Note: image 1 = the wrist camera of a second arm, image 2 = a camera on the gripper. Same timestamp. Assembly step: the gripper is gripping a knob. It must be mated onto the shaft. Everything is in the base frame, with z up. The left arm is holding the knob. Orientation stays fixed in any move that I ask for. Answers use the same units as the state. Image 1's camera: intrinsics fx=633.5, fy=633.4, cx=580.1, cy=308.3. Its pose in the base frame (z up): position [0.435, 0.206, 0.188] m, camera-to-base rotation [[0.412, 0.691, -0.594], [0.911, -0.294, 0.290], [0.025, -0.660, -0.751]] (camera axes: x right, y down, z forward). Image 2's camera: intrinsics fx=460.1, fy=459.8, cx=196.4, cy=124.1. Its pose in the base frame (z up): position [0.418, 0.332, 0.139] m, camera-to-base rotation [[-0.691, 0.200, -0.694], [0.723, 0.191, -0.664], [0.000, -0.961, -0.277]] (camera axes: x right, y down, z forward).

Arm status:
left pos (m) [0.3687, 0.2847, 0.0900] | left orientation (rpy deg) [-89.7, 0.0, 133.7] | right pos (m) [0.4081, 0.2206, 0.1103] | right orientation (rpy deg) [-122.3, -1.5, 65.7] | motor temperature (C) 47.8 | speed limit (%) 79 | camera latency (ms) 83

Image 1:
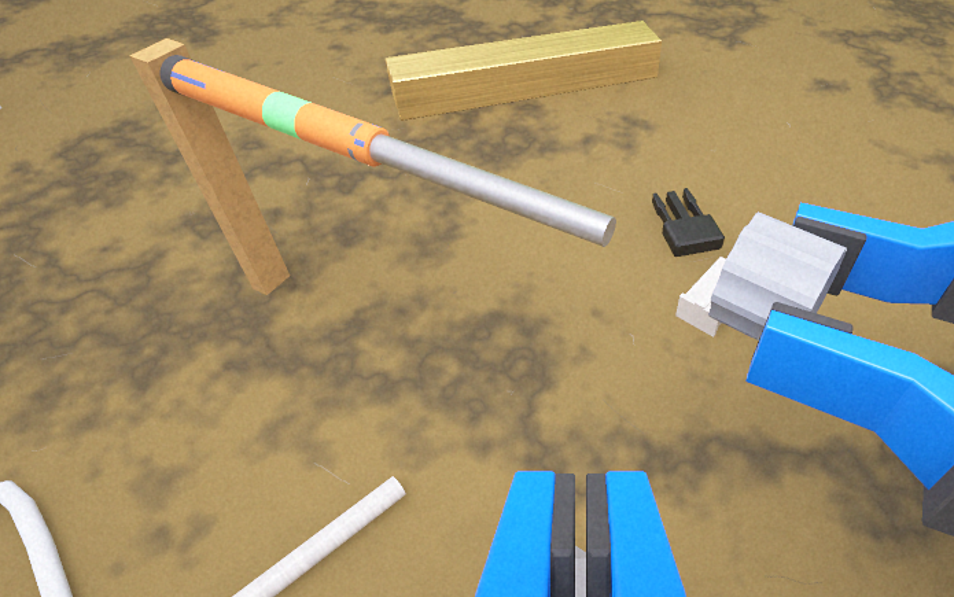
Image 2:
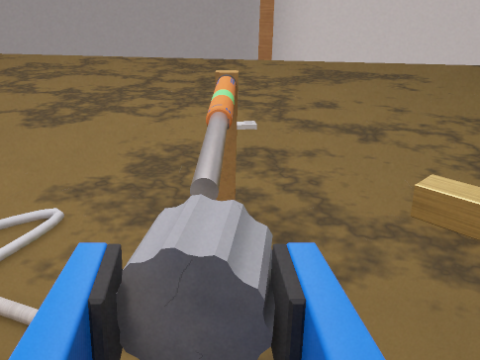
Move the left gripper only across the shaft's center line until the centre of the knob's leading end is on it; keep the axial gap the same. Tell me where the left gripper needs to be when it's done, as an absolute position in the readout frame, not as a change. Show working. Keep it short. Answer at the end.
Now at [0.3687, 0.2847, 0.0900]
Move by [0.0024, -0.0031, 0.0001]
x: 0.3687 + 0.0024 = 0.3711
y: 0.2847 - 0.0031 = 0.2816
z: 0.0900 + 0.0001 = 0.0901
Final answer: [0.3711, 0.2816, 0.0901]

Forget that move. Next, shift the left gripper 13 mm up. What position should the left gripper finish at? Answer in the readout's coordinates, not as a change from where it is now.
[0.3687, 0.2847, 0.1030]
